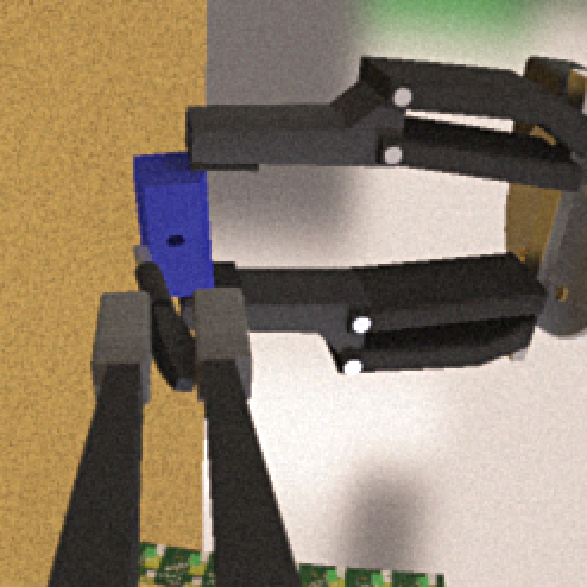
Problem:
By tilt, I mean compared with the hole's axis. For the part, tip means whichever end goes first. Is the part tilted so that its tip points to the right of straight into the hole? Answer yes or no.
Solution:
no
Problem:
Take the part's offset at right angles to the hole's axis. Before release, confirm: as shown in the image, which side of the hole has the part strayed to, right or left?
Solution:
Left
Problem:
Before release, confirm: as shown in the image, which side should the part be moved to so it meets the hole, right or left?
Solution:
Right
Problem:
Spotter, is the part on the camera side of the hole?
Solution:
Yes
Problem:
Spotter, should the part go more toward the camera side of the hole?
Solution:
No
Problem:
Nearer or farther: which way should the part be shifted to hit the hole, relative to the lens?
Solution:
Farther
